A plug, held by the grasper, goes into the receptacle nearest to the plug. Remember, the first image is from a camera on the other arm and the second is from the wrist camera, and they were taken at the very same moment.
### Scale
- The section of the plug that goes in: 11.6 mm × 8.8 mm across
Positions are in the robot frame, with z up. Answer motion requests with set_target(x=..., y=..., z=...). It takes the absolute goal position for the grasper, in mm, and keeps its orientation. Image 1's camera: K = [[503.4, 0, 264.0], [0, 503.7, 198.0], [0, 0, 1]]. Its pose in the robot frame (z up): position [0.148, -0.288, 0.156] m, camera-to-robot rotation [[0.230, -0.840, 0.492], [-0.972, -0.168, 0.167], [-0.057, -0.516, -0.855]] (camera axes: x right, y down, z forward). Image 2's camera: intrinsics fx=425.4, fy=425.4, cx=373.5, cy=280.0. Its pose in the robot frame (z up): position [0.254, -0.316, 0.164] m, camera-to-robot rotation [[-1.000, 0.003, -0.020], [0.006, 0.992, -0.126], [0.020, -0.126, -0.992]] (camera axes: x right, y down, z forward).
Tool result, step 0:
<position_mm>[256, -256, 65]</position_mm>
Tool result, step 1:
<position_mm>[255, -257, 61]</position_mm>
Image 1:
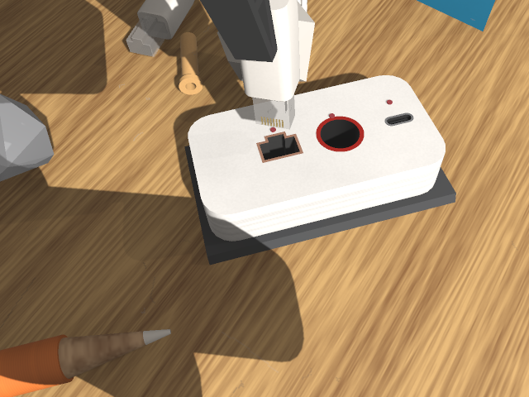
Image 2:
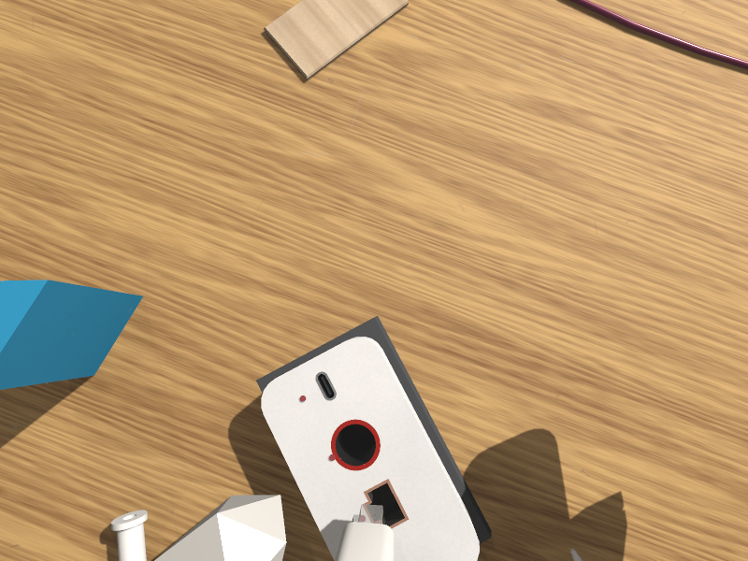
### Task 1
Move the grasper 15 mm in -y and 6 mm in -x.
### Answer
set_target(x=249, y=-272, z=61)
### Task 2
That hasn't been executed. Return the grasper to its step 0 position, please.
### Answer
set_target(x=256, y=-256, z=65)
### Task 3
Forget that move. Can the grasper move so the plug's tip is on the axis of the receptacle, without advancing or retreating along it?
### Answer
set_target(x=251, y=-259, z=61)
